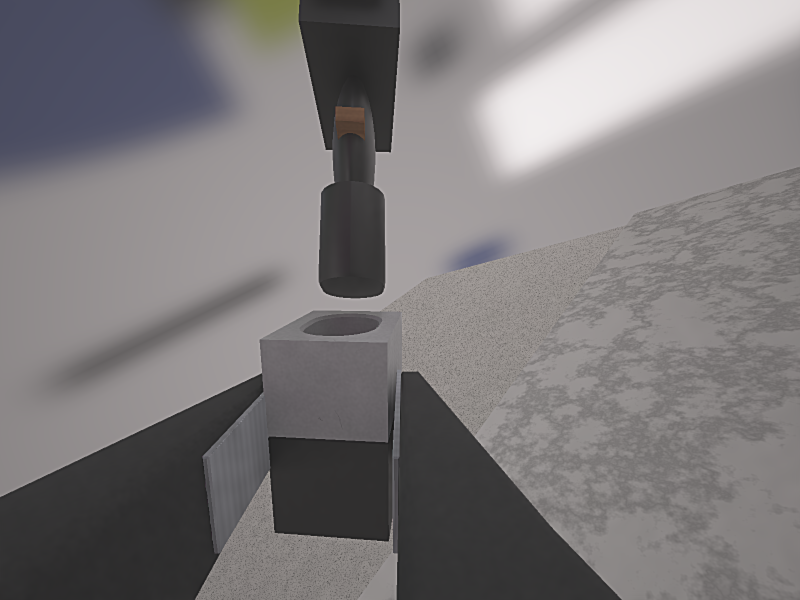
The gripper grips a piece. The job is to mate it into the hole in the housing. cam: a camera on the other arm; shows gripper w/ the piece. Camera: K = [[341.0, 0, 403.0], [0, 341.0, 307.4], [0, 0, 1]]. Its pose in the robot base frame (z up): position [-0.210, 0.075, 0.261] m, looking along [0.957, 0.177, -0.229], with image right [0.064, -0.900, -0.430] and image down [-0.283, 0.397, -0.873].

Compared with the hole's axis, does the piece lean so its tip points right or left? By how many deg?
left, 2°
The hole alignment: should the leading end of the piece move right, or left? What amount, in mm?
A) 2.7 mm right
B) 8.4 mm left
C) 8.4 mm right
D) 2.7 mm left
D
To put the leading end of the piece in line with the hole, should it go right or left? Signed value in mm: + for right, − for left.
-2.7
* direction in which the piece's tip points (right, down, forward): [0.02, 0.98, -0.20]
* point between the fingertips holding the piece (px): (351, 75)
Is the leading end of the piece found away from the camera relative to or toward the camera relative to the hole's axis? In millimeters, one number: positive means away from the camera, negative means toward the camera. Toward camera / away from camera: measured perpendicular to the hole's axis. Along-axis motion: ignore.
4.2
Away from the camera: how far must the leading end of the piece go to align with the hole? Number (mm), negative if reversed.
-4.2
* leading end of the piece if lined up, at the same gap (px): (342, 291)
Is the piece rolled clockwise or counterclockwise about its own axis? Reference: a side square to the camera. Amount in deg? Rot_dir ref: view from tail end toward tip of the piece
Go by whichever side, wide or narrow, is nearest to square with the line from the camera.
clockwise, 4°
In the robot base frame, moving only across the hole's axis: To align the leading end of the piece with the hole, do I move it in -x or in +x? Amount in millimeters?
-x, 4.7 mm
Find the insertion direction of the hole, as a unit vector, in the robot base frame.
[-0.11, 0.42, -0.90]
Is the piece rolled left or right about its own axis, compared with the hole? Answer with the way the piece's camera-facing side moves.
right
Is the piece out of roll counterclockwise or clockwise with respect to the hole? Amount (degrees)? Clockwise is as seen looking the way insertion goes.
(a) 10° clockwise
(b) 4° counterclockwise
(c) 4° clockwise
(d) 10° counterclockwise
d
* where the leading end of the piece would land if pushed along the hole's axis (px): (353, 319)
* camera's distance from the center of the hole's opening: 8.6 cm
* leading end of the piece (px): (352, 288)
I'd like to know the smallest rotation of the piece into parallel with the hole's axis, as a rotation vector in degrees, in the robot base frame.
[2, -20, -10]
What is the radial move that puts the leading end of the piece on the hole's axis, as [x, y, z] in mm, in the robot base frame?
[-4.7, 1.3, 1.2]
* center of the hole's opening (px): (343, 323)
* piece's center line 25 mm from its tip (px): (354, 199)
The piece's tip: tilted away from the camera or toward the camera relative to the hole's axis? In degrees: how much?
toward, 22°
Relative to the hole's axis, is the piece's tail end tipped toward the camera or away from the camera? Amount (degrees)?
away, 22°
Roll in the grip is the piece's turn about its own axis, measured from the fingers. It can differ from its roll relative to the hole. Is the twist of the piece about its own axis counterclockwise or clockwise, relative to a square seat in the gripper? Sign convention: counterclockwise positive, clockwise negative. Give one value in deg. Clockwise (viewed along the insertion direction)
-1
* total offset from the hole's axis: 5.0 mm
